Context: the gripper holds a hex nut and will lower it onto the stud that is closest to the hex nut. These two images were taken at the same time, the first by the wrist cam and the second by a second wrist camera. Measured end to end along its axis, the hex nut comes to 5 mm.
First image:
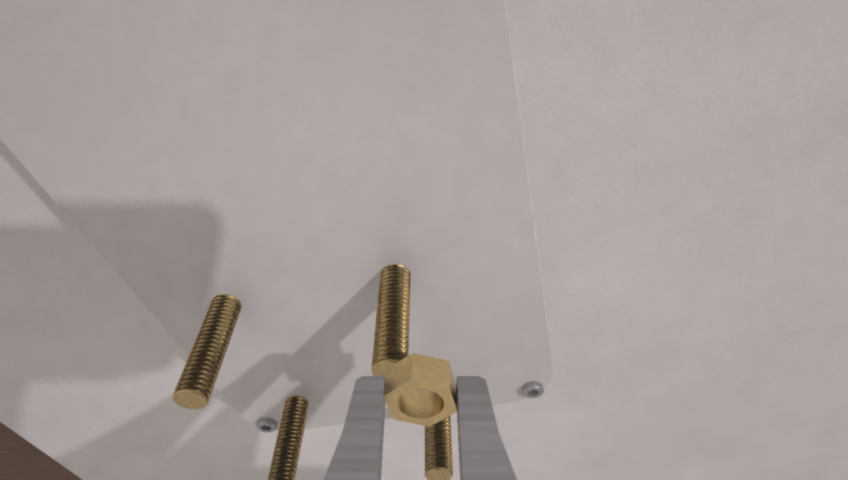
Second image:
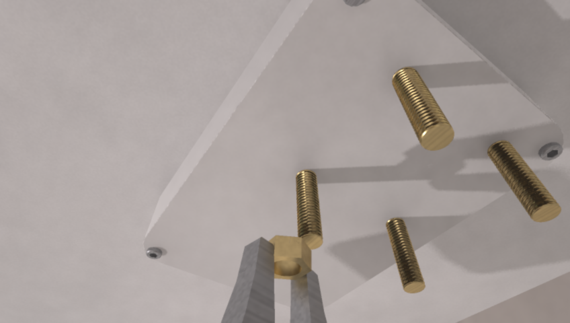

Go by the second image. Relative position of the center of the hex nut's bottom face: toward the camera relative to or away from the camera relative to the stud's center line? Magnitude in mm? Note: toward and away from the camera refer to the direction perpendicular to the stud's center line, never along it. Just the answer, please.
Toward, 2 mm

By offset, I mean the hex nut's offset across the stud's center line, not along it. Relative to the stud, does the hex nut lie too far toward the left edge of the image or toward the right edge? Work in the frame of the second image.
It lies too far toward the left edge.

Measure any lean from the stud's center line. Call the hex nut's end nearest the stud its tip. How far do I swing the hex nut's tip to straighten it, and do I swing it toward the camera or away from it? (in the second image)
4°, away from the camera

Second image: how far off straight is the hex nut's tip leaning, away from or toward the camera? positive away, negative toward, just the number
-4°

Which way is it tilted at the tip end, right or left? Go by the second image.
right

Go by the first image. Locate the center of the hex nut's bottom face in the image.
(421, 375)

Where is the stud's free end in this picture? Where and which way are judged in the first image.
(389, 372)

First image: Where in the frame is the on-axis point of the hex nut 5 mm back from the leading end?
(420, 403)

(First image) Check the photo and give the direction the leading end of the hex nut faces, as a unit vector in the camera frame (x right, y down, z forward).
[0.02, -0.59, 0.81]

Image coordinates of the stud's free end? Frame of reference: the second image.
(310, 242)

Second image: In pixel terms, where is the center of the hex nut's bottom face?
(286, 247)

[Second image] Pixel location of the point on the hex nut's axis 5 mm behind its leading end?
(285, 268)

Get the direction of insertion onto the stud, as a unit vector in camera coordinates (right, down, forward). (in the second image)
[0.00, -0.65, 0.76]

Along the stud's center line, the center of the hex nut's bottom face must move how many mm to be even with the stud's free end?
3 mm

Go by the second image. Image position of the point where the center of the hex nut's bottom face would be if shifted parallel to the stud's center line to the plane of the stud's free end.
(286, 237)

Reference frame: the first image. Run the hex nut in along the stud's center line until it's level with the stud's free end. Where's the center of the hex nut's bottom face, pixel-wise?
(421, 361)

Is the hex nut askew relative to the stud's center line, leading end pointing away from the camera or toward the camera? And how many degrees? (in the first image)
Away, 5°
